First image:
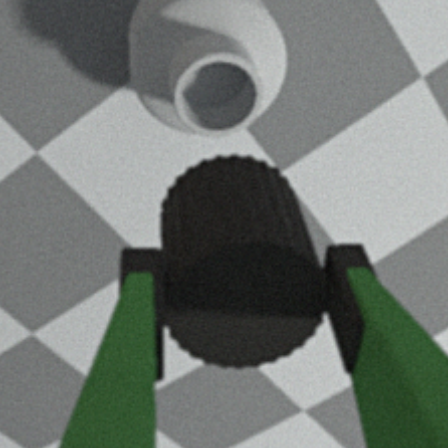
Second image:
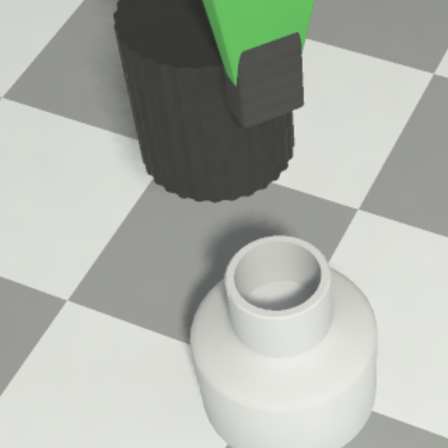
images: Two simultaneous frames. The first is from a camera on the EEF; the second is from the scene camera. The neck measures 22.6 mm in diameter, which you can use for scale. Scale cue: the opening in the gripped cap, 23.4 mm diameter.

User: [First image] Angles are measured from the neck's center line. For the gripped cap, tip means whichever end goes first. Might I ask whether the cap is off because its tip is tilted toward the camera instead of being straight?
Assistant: No

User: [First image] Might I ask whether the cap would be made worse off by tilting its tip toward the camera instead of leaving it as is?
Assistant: No

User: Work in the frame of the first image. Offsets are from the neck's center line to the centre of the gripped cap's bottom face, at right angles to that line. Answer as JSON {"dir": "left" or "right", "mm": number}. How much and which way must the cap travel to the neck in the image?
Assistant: {"dir": "right", "mm": 4.8}

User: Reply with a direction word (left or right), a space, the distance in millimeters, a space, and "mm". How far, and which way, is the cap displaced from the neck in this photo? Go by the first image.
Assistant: left 4.8 mm

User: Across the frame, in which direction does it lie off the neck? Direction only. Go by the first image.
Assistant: left

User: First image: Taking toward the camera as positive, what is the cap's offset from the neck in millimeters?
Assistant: -6.8 mm

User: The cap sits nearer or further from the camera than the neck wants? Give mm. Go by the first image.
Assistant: Further, 6.8 mm.

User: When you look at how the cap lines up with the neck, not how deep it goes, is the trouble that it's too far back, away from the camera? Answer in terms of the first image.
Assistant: Yes
